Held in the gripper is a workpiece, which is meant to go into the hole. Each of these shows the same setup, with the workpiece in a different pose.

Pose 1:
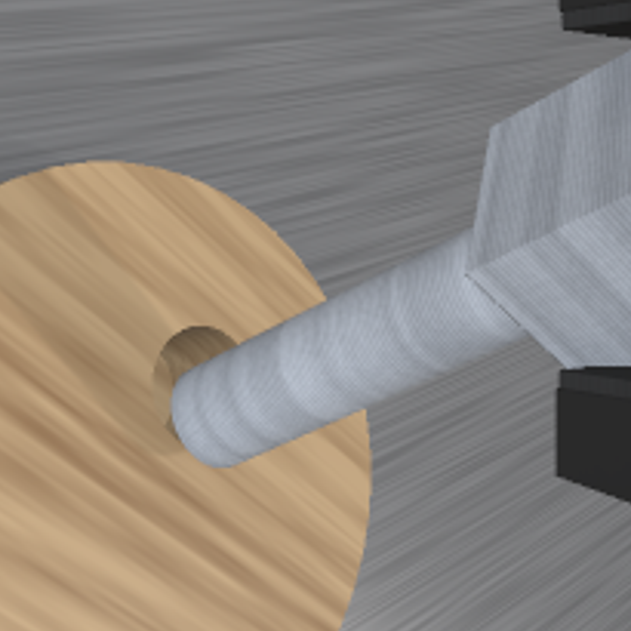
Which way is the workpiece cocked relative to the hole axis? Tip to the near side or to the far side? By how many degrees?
Near side, 6.2°
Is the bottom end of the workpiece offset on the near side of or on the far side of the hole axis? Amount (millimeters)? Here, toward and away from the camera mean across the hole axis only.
Near side, 2.4 mm
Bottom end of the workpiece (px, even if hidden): [203, 421]
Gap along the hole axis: 2.7 mm

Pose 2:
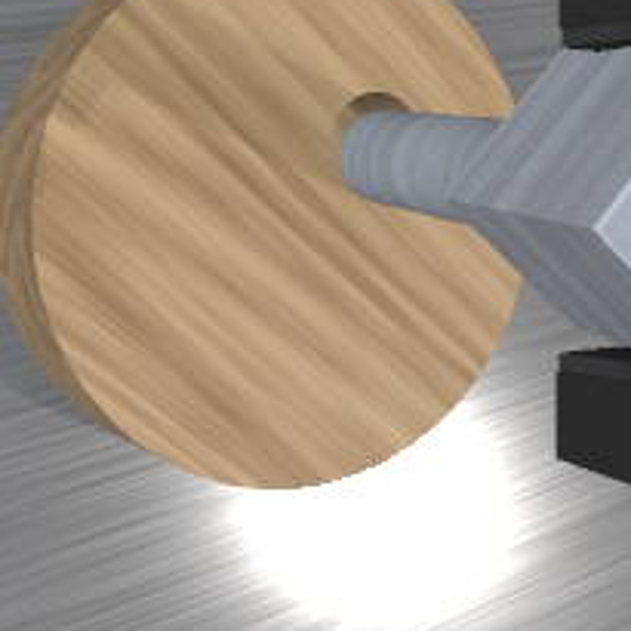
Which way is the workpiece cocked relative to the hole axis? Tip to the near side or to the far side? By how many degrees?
Far side, 8.5°
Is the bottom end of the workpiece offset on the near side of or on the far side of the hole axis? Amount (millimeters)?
Near side, 1.2 mm
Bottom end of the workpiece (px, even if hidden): [377, 155]
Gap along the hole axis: 2.1 mm

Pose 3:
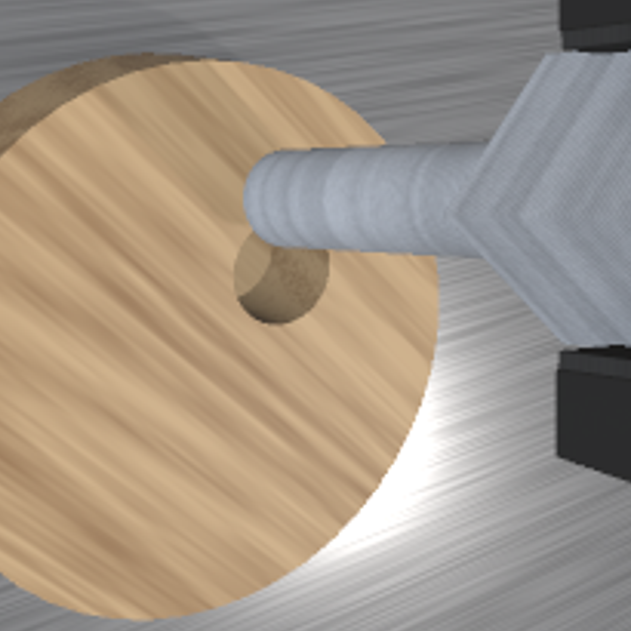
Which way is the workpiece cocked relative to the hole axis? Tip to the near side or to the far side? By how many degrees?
Near side, 0.5°
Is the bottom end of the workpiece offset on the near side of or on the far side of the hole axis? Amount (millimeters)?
Near side, 6.4 mm
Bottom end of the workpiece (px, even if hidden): [278, 198]
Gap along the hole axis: 2.9 mm
